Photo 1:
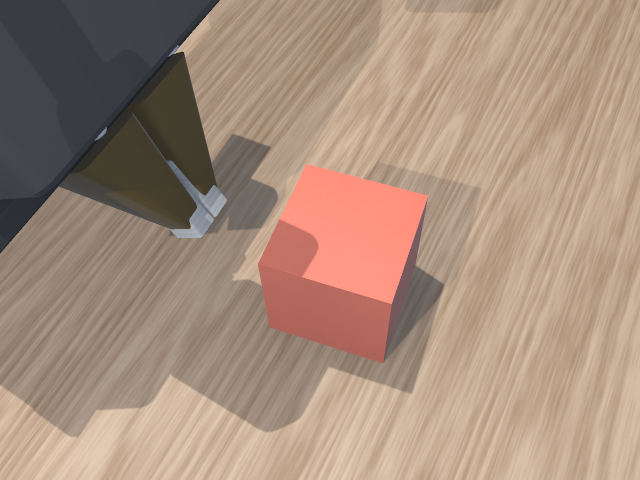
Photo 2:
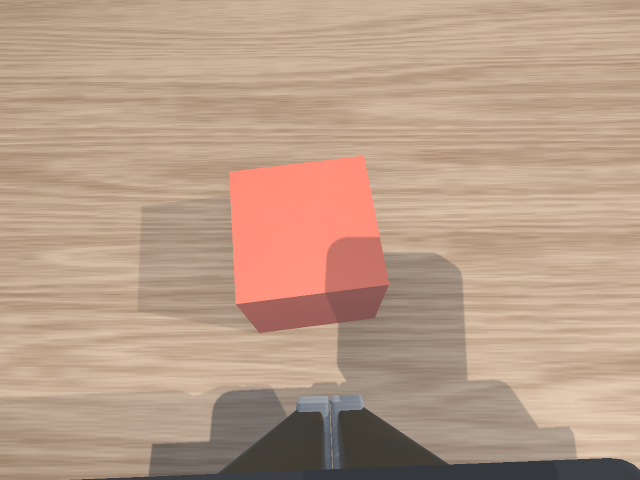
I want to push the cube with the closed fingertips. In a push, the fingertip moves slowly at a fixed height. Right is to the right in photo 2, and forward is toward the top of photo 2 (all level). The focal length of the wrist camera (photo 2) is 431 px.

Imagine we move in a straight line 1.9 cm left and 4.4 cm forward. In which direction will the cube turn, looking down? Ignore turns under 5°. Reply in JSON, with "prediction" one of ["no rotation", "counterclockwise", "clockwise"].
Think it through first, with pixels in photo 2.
The push goes from (330, 417) to (266, 260).
In photo 2, it goes mostly up.
The center of mass is at (307, 250).
The push's line passes left of the center of mass.
Pushing up, left of the center of mass, turns it clockwise.
Answer: {"prediction": "clockwise"}

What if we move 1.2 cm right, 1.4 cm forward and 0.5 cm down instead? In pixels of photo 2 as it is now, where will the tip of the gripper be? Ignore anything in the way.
(371, 362)

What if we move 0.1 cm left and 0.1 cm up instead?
(324, 417)
